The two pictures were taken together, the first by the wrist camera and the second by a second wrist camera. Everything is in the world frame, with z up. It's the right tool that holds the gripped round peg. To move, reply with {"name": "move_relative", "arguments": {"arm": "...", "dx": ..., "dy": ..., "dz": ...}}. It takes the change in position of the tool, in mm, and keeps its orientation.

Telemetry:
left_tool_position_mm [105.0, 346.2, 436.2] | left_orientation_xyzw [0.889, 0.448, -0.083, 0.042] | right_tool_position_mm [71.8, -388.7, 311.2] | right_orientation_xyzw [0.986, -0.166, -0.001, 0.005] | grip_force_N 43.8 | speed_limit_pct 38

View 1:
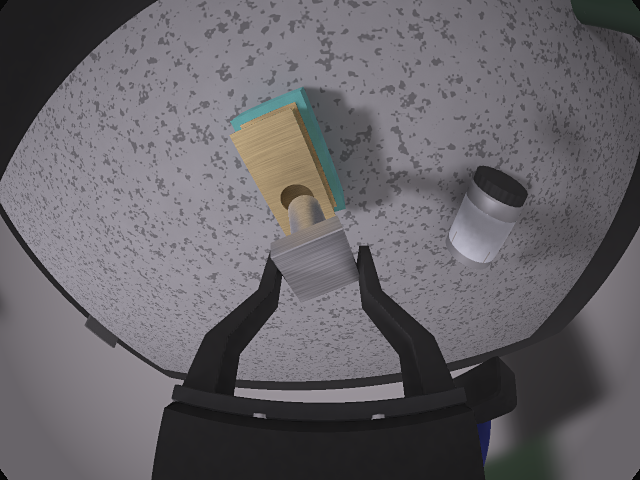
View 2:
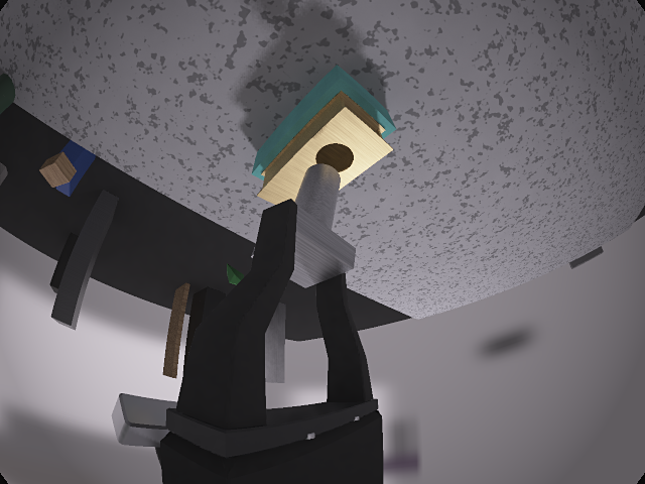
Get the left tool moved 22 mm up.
{"name": "move_relative", "arguments": {"arm": "left", "dx": 0.0, "dy": 0.0, "dz": 22.0}}

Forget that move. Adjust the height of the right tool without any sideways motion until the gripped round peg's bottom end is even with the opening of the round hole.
{"name": "move_relative", "arguments": {"arm": "right", "dx": 0.0, "dy": 0.0, "dz": -21.3}}
